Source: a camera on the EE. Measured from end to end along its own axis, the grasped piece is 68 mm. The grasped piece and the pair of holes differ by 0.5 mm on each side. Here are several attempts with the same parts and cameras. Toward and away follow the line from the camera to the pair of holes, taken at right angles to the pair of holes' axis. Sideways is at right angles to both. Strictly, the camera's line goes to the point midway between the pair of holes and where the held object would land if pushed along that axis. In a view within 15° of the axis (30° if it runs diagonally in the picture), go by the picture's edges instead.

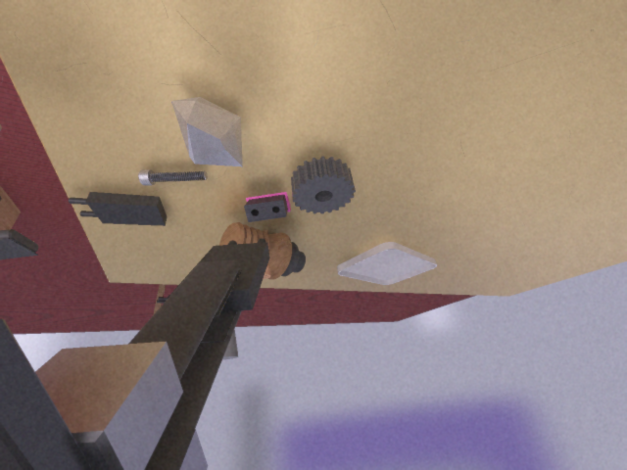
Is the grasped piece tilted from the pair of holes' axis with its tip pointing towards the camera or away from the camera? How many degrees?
2° away
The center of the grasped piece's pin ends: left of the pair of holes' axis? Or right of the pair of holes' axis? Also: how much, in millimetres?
2.1 mm left
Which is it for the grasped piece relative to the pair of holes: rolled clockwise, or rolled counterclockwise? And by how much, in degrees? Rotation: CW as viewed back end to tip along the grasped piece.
5° clockwise

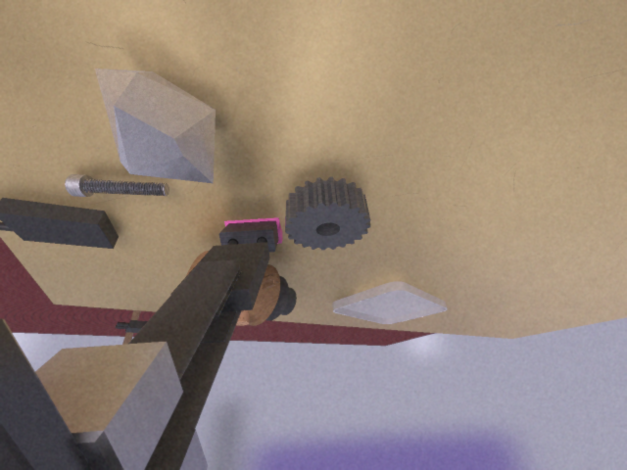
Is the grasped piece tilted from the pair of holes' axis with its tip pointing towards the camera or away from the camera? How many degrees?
0°
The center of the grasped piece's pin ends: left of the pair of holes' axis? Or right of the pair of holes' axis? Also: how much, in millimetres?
0.0 mm
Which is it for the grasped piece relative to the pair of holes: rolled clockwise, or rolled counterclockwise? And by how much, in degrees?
0°

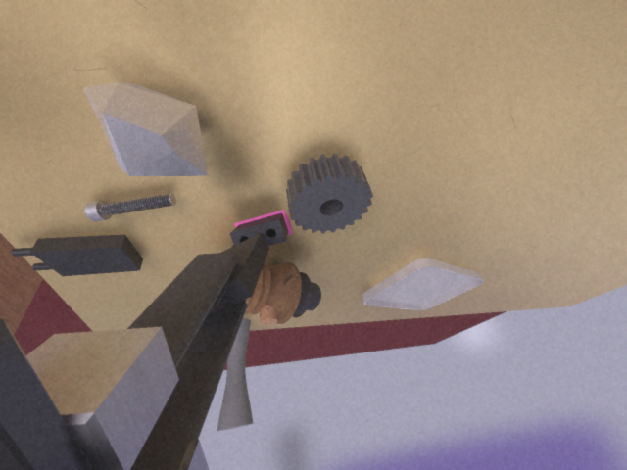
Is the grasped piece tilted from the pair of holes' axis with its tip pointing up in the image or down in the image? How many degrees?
3° up
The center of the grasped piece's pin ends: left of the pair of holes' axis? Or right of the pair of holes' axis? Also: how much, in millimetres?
6.1 mm left
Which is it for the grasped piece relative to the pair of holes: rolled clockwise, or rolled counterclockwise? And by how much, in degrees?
10° counterclockwise

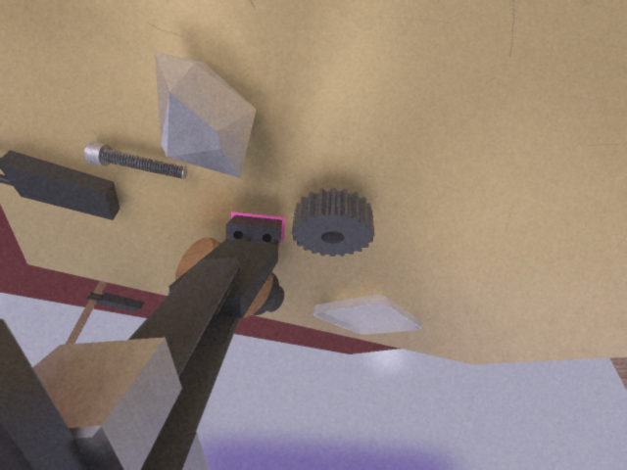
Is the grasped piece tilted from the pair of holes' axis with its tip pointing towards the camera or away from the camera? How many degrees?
7° towards
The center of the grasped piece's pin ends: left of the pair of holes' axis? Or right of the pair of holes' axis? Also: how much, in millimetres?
6.3 mm right
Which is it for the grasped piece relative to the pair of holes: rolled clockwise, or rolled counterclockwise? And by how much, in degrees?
3° counterclockwise

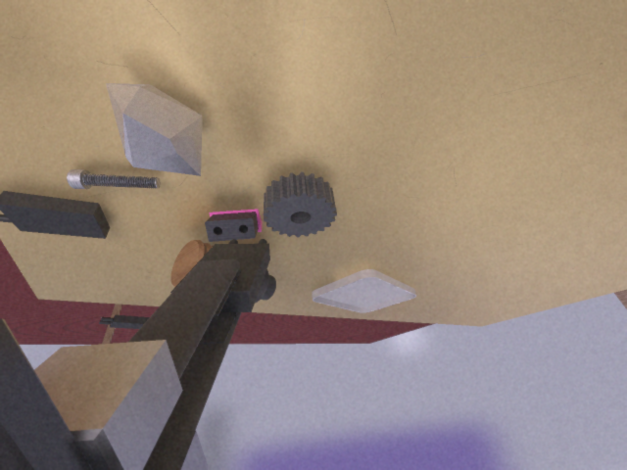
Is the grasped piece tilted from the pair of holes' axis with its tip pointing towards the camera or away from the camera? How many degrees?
3° towards
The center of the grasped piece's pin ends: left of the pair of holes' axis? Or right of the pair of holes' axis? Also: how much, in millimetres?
15.7 mm right
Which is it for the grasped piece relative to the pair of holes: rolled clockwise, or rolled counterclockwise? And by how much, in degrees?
2° clockwise
